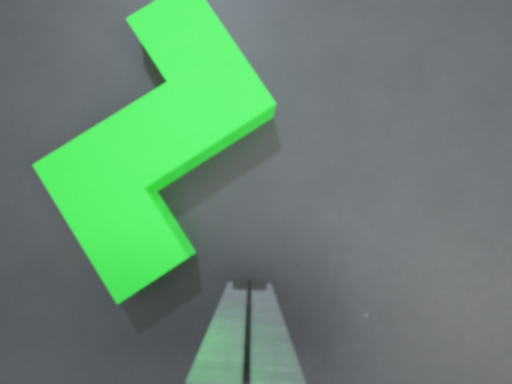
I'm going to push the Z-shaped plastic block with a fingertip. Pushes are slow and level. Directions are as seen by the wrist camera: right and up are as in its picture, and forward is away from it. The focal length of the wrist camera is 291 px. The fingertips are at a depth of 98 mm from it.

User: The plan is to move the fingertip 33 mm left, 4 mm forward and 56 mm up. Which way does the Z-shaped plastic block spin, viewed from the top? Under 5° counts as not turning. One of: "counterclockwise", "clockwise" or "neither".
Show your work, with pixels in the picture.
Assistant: The push goes from (249, 295) to (157, 132).
In the picture, it goes mostly up.
The center of mass is at (162, 139).
The push's line passes through the center of mass.
Pushing up, through the center of mass, slides it with almost no turn.
Answer: neither

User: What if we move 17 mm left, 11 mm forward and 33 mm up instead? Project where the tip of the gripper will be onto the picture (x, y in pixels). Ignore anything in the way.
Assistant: (204, 197)

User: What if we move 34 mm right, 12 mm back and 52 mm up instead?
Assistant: (361, 133)
